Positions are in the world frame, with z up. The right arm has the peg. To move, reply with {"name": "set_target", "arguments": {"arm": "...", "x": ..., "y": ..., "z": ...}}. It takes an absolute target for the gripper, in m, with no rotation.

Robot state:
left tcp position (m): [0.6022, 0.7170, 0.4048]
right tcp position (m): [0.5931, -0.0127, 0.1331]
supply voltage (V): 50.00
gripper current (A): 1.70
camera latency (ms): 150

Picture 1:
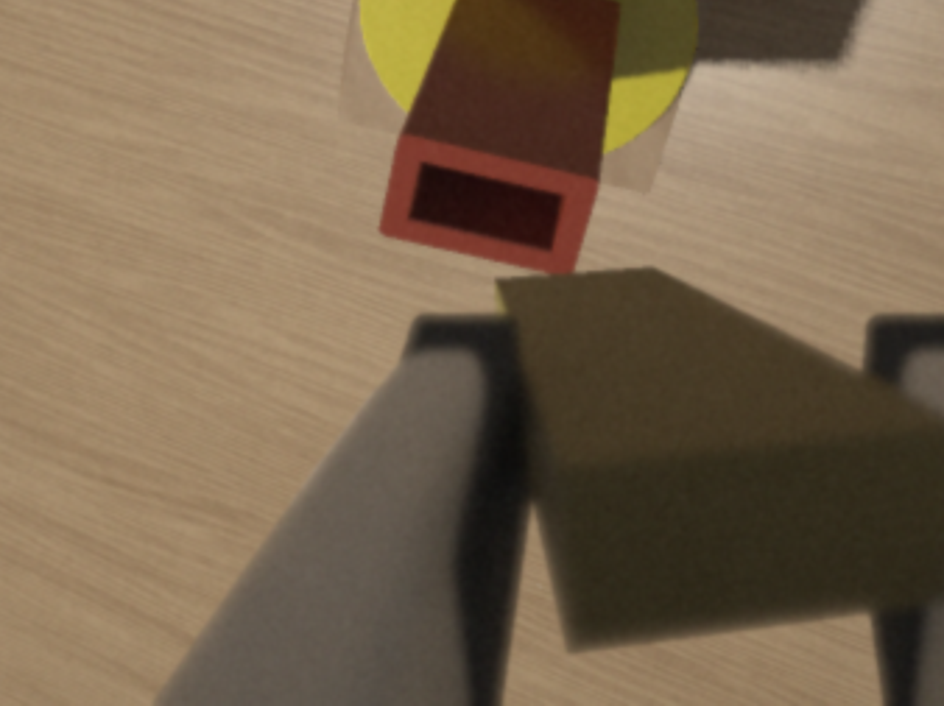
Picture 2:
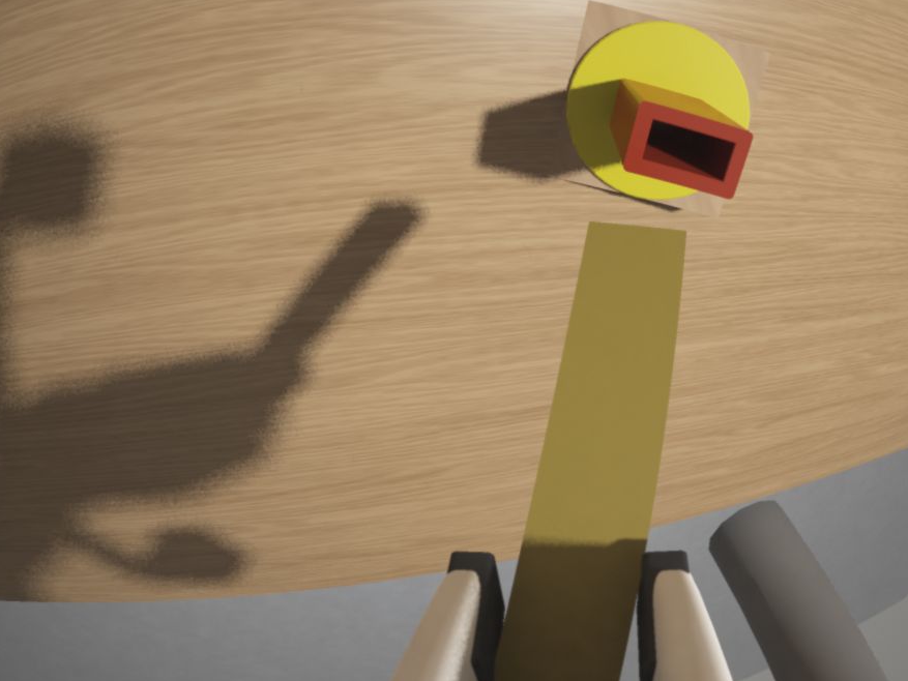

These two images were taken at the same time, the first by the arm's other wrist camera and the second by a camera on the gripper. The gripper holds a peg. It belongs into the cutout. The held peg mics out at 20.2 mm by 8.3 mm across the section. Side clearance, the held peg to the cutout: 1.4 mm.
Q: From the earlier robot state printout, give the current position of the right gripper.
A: [0.5931, -0.0127, 0.1331]
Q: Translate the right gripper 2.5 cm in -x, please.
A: {"name": "set_target", "arguments": {"arm": "right", "x": 0.5681, "y": -0.0127, "z": 0.1331}}
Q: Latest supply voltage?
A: 50.00 V
